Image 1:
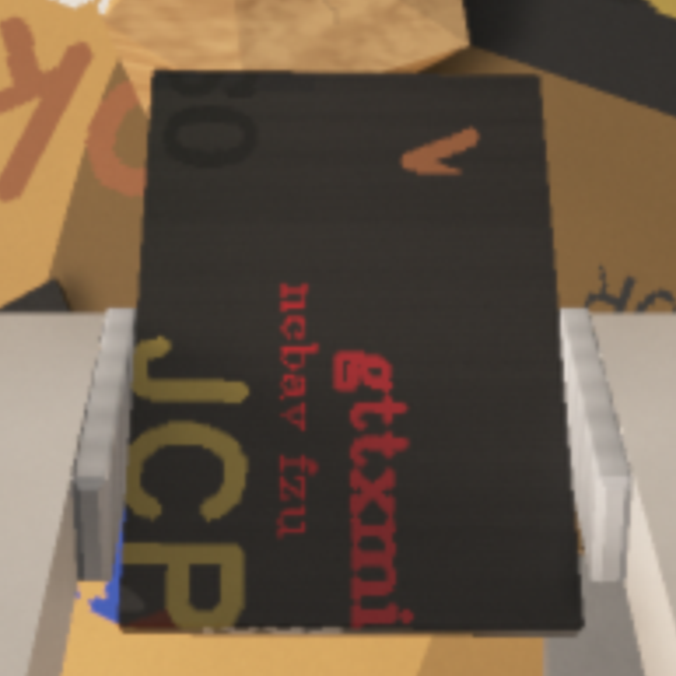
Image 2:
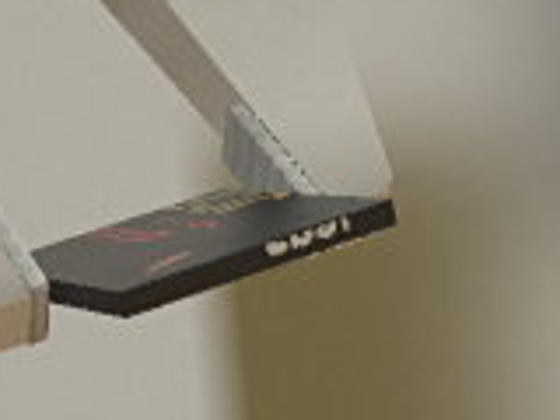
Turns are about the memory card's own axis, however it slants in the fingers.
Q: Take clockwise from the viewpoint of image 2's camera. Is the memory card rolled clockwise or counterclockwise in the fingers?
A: counterclockwise
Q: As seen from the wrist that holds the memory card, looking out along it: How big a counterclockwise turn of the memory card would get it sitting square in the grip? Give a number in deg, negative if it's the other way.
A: 2
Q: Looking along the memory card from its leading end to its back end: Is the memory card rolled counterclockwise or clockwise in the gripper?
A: counterclockwise
